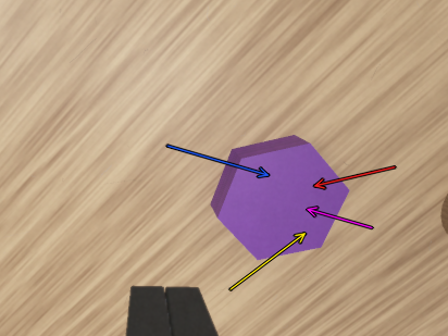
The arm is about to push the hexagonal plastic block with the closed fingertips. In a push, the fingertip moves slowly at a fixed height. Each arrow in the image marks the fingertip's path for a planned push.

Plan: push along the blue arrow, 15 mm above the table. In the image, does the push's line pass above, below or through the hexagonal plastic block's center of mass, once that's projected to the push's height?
Above it

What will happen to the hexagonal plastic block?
It slides, and turns clockwise by about 15° (seen from above).
